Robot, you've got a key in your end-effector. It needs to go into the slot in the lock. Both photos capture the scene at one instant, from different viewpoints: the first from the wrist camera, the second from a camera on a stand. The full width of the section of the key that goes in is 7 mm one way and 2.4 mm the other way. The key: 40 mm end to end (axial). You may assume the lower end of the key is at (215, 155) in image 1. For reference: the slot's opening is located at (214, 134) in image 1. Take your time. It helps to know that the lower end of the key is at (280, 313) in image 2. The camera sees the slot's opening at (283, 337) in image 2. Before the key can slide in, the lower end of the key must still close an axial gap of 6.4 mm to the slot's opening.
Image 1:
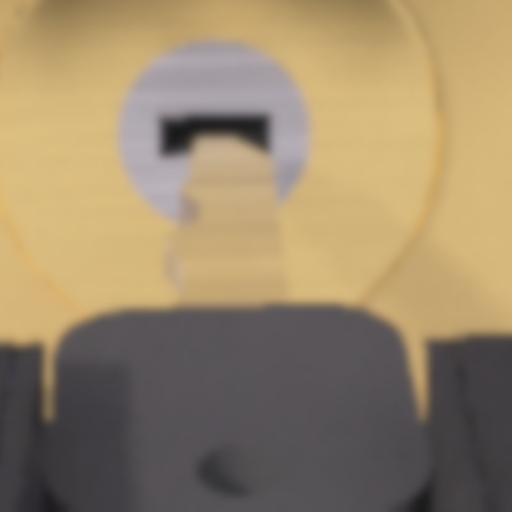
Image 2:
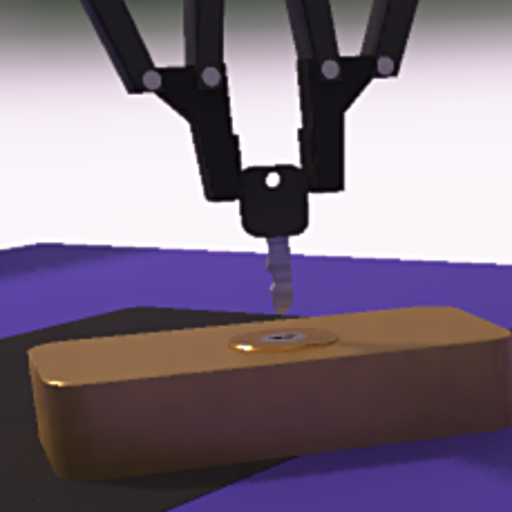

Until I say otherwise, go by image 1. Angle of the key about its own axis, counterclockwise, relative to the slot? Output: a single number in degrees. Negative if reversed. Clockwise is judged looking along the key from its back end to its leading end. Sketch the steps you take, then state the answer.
Across its leading end, its midline runs from (198, 156) to (231, 155)
Matched to the slot, that would run from (198, 156) to (231, 155)
So it's rolled about 0°
Answer: 0

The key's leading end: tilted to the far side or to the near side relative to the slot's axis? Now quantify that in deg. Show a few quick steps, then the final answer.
If it were straight, the key would be seen about 23° from end-on
It's seen about 26° from end-on
Its back end leans 26 - 23 = 3° to the far side, so its leading end points to the near side
Answer: 3 deg to the near side

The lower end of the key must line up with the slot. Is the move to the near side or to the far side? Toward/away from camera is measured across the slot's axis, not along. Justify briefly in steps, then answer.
Image 1: leading end at (215, 155), slot at (214, 134)
Image 2: leading end at (280, 313), slot at (283, 337)
Let g be the gap along the axis, d the offset away from image 1's camera, and s the offset to the right in image 1
s ≈ 0.0 mm
In image 1 it looks 1.3 mm out along the axis: 0.39 g + 0.92 d = 1.3
In image 2 it looks 6.6 mm out along the axis: 0.98 g - 0.17 d + 0.04 s = 6.6
Solving: g = 6.5 mm, d = -1.3 mm
Answer: Far side
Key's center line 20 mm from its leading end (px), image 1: (226, 324)
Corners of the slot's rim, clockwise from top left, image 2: (268, 338), (294, 335), (297, 337), (271, 339)
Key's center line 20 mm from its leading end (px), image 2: (276, 240)
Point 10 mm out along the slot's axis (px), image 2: (280, 301)
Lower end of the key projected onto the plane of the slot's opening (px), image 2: (282, 336)
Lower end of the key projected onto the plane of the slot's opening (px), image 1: (214, 115)
